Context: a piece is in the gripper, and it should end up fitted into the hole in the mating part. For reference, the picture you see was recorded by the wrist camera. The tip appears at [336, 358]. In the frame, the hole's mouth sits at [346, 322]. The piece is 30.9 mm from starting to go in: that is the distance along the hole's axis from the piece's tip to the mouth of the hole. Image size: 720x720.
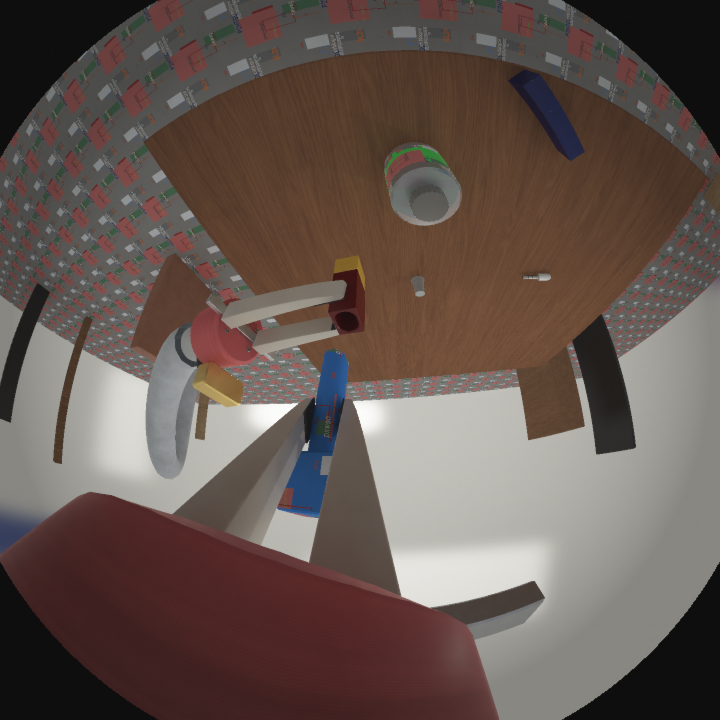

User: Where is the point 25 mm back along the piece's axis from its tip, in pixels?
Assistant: [332, 388]

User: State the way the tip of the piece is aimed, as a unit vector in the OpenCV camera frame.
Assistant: [0.06, -0.77, 0.63]

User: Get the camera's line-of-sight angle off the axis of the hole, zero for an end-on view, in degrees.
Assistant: 49

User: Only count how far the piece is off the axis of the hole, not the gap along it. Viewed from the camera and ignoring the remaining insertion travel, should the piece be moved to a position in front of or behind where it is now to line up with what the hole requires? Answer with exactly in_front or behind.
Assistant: in_front

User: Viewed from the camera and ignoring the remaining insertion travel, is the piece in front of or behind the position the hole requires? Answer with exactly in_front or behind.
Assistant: behind

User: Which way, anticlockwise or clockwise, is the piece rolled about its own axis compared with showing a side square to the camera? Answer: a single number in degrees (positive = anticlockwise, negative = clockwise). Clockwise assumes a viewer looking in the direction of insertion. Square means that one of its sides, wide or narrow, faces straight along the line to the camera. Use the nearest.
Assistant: 26

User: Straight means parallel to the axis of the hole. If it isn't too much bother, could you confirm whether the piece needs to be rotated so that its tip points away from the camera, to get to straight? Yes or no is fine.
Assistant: No

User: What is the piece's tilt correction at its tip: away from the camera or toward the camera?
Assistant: The tip needs 6° toward the camera.

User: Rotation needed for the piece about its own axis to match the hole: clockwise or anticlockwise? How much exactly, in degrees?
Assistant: 3° clockwise

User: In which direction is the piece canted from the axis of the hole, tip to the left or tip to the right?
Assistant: right

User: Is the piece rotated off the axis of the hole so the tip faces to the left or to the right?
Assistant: right

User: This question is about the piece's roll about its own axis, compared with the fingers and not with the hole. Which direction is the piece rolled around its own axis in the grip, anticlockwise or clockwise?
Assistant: anticlockwise
